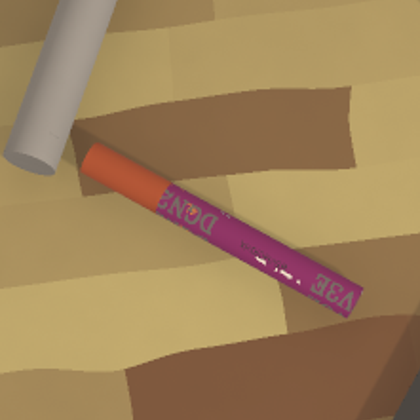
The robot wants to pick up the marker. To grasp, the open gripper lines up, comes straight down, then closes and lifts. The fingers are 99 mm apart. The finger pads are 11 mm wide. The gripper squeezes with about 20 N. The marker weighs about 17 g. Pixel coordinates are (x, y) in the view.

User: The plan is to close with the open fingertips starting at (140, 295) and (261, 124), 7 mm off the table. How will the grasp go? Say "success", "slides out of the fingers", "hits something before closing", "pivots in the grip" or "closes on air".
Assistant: success
